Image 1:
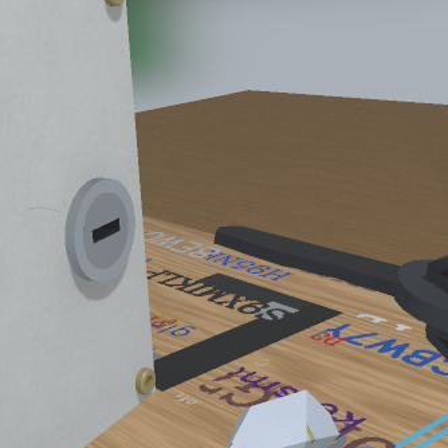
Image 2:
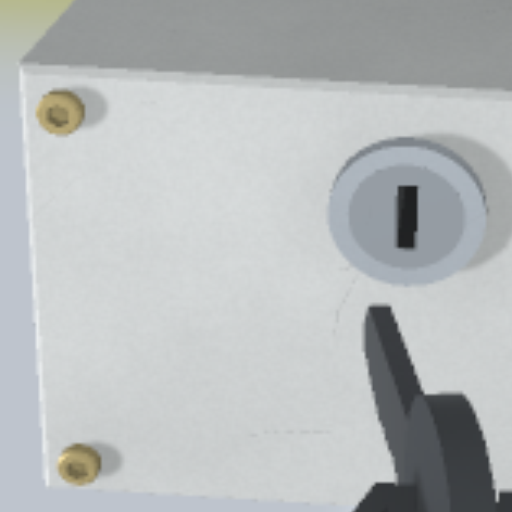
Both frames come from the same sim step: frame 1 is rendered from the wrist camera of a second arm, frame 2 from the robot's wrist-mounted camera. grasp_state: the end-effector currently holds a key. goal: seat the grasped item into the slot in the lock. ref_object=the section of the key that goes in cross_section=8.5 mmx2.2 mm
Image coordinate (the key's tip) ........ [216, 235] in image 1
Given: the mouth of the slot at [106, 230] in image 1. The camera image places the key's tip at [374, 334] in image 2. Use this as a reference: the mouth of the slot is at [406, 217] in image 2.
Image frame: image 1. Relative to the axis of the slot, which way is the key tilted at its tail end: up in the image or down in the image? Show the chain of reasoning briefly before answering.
Leading end at [216, 235]
30 mm back along its center line: [394, 280]
If it were straight, that would be at [390, 254]
The difference has a component of 25.9 px down in the image
At about 6.37 px/mm, that's 25.9 / 6.37 = 4.1 mm
Its tail end leans asin(4.1 / 30) = 8° that way, so its leading end points up in the image
Answer: Down

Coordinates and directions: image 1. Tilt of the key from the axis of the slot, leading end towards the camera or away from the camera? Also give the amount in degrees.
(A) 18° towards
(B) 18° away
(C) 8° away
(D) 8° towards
A

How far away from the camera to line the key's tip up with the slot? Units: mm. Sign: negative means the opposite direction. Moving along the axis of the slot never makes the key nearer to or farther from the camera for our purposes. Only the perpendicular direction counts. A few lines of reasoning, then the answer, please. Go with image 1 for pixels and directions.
Image 1: leading end at [216, 235], slot at [106, 230]
Image 2: leading end at [374, 334], slot at [406, 217]
Let g be the gap along the axis, d the offset away from image 1's camera, and s the offset downward in image 1
s ≈ -1.5 mm
In image 1 it looks 18.9 mm out along the axis: 0.82 g + 0.57 d = 18.9
In image 2 it looks 12.3 mm out along the axis: 0.53 g - 0.82 d + 0.2 s = 12.3
Solving: g = 23.3 mm, d = -0.3 mm
Answer: 0.3

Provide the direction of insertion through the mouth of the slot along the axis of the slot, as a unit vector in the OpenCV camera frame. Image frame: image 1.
[-0.81, -0.10, 0.57]

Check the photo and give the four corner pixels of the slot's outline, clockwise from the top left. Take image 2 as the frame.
[397, 185], [418, 186], [415, 249], [395, 248]

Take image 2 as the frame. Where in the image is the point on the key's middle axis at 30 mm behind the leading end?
[422, 479]

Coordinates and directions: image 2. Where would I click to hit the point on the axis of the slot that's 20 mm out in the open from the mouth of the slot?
[391, 317]

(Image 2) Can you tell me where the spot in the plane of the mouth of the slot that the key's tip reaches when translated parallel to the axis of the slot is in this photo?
[394, 215]

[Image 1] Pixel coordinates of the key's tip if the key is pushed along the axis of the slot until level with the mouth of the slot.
[106, 222]

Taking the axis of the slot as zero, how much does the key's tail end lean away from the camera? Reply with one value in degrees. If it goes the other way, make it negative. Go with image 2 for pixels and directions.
-16

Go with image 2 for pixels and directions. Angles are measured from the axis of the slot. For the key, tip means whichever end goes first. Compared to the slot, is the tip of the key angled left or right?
Left.

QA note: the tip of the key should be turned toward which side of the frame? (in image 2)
Right
